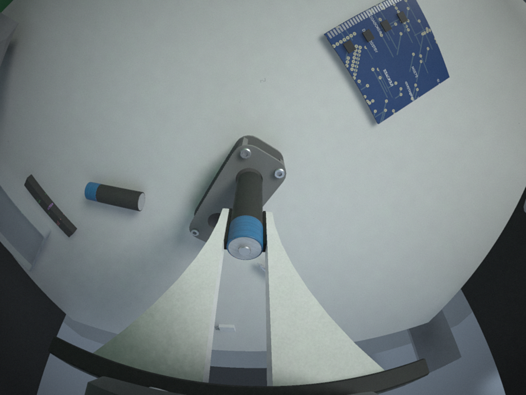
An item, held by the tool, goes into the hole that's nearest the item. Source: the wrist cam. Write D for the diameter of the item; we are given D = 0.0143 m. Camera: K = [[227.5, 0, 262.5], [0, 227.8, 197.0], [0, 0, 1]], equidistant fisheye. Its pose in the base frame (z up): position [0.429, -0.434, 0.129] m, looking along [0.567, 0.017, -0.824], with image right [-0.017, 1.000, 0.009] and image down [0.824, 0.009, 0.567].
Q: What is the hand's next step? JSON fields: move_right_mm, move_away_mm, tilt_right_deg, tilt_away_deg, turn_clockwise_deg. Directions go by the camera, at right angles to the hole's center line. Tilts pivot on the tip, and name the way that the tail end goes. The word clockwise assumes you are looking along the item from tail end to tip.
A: {"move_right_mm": -0.5, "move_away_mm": -0.2, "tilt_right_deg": 0, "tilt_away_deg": 0, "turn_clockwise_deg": 0}
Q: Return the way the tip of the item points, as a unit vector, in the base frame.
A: [0.00, 0.00, -1.00]
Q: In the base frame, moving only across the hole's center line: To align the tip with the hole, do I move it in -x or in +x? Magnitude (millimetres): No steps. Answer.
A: -x, 0.2 mm
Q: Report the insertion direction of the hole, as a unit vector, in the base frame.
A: [0.00, 0.00, -1.00]
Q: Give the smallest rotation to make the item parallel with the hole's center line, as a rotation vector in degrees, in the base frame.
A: [0, 0, 0]
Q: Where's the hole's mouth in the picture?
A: (249, 180)
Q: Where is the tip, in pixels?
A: (249, 182)
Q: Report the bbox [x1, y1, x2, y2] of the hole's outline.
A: [235, 168, 262, 191]
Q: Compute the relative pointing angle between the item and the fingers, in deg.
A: 0°
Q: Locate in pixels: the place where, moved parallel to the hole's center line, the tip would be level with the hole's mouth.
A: (249, 180)
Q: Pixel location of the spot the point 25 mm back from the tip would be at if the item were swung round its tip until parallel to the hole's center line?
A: (247, 209)
